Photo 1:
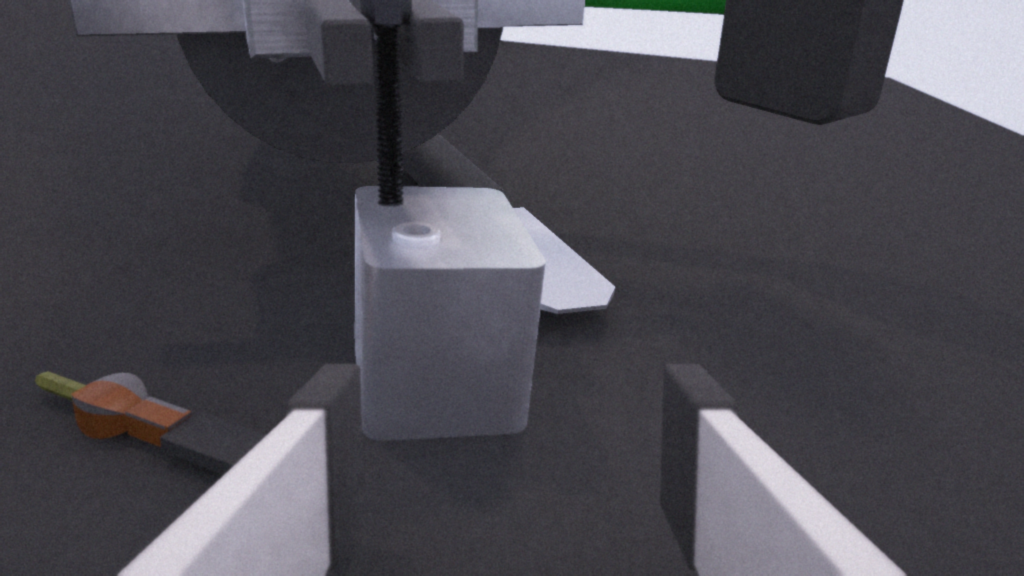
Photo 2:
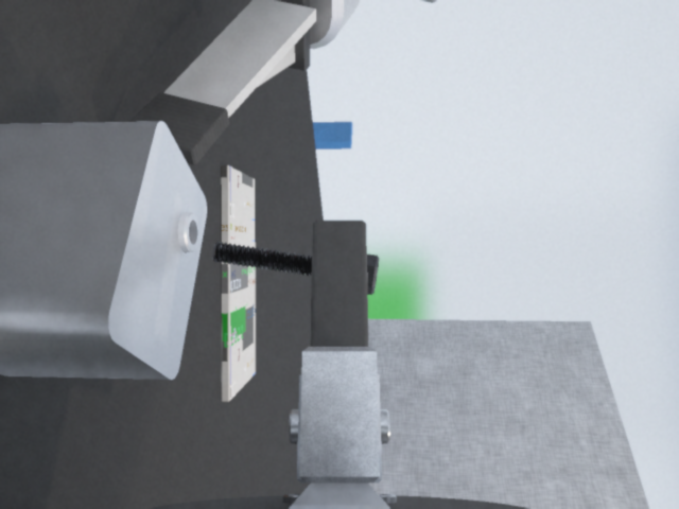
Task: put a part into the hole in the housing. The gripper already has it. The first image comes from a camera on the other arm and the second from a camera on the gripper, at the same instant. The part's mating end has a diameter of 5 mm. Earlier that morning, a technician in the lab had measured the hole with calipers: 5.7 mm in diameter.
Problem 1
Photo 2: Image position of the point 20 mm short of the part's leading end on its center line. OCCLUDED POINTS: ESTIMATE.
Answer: [301, 264]
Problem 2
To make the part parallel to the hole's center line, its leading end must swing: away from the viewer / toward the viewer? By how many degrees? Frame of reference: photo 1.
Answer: 8° away
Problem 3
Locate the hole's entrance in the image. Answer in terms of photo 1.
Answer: [416, 229]
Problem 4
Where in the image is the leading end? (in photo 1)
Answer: [390, 204]
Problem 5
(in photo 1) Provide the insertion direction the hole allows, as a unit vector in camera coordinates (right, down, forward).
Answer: [-0.09, 0.90, 0.42]
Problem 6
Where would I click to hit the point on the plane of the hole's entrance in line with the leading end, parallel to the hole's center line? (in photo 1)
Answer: [390, 225]
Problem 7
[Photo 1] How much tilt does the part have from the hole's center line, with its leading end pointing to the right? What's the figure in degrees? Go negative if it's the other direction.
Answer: 3
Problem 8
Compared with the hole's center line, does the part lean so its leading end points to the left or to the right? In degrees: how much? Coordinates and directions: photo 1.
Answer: 3° right
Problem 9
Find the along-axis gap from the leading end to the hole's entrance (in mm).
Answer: 4.2
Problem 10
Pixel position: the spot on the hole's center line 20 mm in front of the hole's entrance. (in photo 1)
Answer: [421, 125]
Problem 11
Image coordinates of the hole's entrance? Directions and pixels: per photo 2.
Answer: [193, 232]
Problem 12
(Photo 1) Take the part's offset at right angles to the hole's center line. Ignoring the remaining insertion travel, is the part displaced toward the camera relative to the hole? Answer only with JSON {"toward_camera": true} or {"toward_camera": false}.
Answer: {"toward_camera": false}
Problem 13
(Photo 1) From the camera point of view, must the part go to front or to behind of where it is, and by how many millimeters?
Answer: To front, 1.9 mm
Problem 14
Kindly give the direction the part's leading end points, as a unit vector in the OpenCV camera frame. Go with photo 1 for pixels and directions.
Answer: [-0.02, 0.95, 0.30]
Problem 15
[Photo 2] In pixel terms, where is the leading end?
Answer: [216, 251]
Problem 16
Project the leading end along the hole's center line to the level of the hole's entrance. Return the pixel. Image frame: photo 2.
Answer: [198, 251]
